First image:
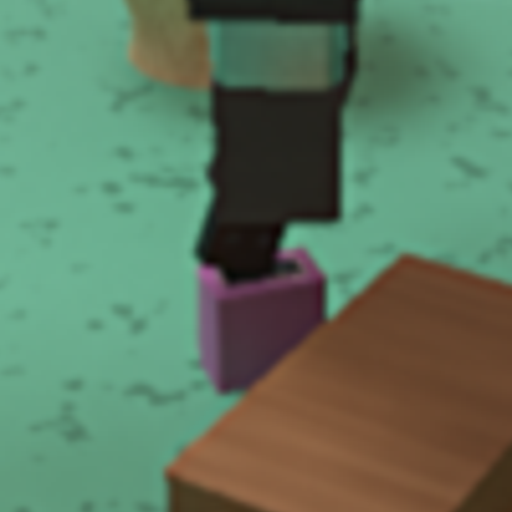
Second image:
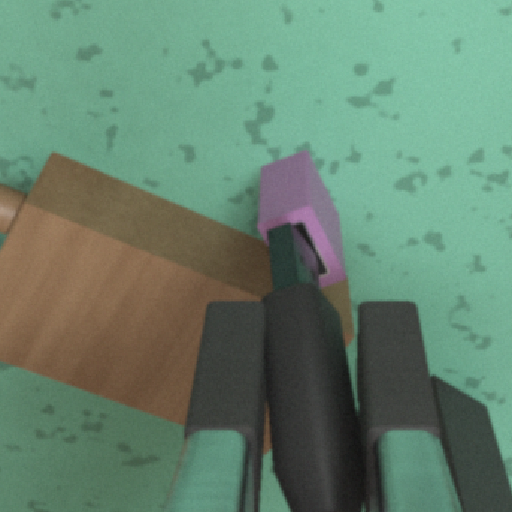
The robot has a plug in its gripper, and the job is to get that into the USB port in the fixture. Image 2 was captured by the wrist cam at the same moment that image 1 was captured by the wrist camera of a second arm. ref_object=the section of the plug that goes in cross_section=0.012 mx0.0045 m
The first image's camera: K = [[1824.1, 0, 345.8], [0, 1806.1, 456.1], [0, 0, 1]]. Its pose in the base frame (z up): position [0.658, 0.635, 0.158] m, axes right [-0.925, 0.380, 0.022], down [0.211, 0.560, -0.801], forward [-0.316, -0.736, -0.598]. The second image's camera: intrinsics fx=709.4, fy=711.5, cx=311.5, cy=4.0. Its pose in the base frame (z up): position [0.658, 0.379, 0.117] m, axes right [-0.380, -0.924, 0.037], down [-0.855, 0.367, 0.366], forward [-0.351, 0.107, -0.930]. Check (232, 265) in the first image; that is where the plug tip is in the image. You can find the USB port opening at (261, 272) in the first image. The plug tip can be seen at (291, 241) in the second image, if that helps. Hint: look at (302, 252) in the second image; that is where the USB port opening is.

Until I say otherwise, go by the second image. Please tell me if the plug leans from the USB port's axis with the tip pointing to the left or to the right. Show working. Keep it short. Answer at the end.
Tip at (291, 241)
30 mm back along its center line: (316, 428)
If it were straight, that would be at (293, 392)
The difference has a component of 21.4 px to the right
At about 7.22 px/mm, that's 21.4 / 7.22 = 3.0 mm
Its rear end leans asin(3.0 / 30) = 6° that way, so its tip points to the left
=> left

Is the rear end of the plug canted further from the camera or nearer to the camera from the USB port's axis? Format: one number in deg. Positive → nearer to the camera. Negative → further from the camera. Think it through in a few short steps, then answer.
If it were straight, the plug would be seen about 40° from end-on
It's seen about 58° from end-on
Its rear end leans 58 - 40 = 18° further from the camera, so its tip points nearer to the camera
=> -18

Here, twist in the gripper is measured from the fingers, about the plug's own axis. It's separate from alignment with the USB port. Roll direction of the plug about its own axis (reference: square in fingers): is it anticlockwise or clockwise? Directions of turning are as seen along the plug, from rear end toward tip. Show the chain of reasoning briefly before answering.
Across its tip, its midline runs from (279, 245) to (303, 237)
Square in the fingers, that would run from (278, 243) to (304, 240)
So it's rolled about 22° anticlockwise
=> anticlockwise

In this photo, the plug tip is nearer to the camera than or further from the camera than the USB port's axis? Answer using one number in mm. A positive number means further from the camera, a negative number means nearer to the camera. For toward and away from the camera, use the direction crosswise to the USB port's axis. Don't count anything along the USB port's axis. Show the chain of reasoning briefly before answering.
The second image: tip at (291, 241), USB port at (302, 252)
The first image: tip at (232, 265), USB port at (261, 272)
Let g be the gap along the axis, d the offset away from the second image's camera, and s the offset to the right in the second image
s ≈ -2.0 mm
In the second image it looks -1.8 mm out along the axis: 0.65 g + 0.76 d + 0.01 s = -1.8
In the first image it looks 1.0 mm out along the axis: 0.86 g - 0.01 d + 0.51 s = 1.0
Solving: g = 2.3 mm, d = -4.3 mm
=> -4.3

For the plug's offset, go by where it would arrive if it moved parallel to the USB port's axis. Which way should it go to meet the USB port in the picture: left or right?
Right
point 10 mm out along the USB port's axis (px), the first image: (260, 214)
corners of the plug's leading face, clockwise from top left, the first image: (190, 254), (262, 261), (272, 276), (201, 269)
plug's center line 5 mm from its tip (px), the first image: (241, 236)
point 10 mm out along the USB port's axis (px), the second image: (304, 293)
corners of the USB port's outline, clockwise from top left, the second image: (276, 230), (302, 221), (328, 272), (303, 281)
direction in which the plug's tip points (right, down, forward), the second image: [-0.14, -0.62, 0.77]
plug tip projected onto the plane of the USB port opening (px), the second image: (291, 233)
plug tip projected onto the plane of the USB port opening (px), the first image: (232, 278)

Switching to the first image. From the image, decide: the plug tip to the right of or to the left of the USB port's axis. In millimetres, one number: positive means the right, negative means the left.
-4.4

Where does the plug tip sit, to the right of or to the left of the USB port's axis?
left
